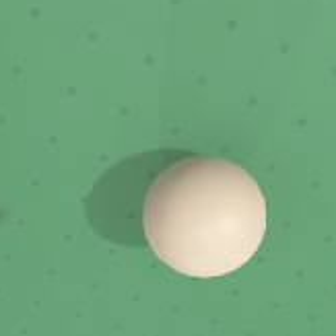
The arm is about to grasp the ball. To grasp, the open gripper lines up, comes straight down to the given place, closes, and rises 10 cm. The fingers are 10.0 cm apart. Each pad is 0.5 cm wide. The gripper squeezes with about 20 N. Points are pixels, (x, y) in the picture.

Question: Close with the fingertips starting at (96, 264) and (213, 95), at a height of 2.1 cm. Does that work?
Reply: No.
